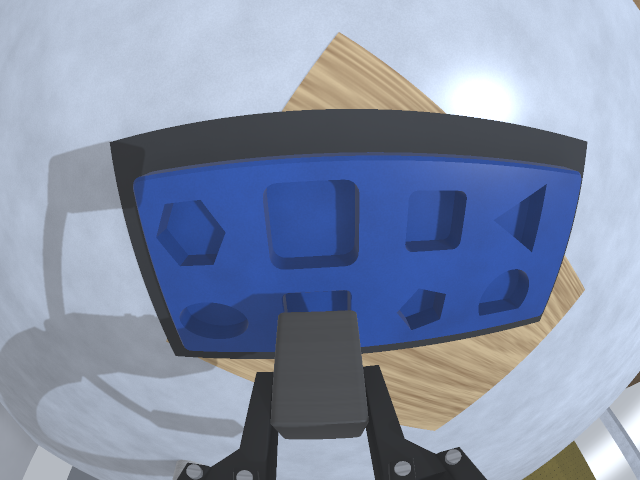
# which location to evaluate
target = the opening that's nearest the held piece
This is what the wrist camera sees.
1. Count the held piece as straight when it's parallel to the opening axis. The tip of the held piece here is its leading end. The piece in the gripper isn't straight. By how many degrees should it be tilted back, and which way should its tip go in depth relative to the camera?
16.4°, tip away from the camera
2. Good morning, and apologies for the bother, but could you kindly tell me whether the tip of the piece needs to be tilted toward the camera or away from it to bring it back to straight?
Away
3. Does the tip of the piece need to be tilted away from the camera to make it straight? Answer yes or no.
yes
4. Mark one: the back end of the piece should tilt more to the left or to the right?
right
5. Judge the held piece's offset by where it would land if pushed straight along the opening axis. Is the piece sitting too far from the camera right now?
No
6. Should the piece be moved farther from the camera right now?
Yes
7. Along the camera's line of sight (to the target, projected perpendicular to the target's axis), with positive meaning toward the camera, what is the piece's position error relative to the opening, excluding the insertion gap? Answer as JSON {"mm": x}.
{"mm": 5.6}
